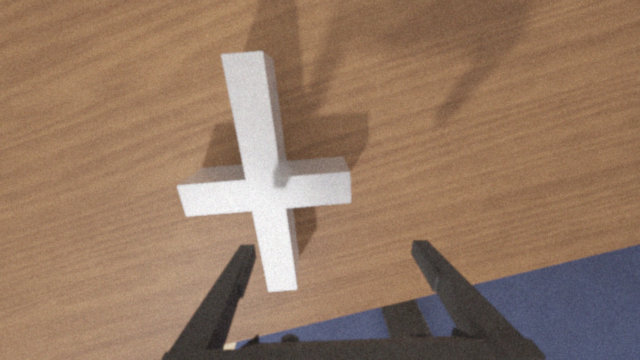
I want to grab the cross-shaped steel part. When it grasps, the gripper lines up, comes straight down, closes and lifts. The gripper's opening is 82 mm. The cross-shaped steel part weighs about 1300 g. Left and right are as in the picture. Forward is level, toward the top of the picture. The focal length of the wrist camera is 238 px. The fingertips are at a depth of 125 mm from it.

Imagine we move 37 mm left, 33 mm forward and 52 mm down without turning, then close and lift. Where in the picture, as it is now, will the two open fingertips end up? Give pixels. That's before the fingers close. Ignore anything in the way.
(212, 161) and (334, 159)

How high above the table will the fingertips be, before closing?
10 mm

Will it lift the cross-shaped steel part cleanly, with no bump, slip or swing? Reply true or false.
false

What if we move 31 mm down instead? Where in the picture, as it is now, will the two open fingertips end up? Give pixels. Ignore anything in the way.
(266, 219) and (392, 216)

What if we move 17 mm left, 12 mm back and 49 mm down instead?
(249, 222) and (361, 219)
